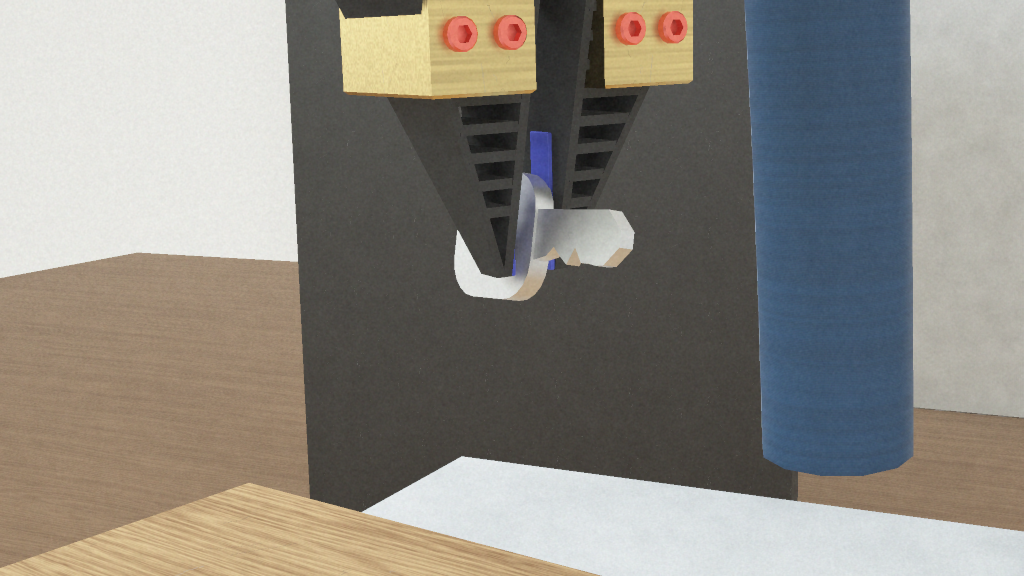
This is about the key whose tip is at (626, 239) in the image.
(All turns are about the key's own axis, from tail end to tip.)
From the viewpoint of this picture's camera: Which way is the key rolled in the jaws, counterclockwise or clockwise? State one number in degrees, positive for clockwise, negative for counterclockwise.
13
